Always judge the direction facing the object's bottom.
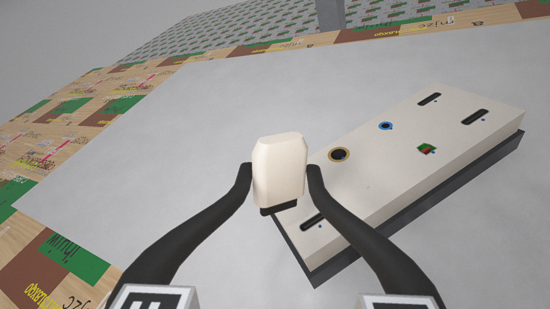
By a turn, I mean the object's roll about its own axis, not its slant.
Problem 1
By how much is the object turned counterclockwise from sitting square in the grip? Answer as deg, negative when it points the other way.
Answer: -28
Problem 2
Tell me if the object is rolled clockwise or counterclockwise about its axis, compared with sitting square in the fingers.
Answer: Clockwise
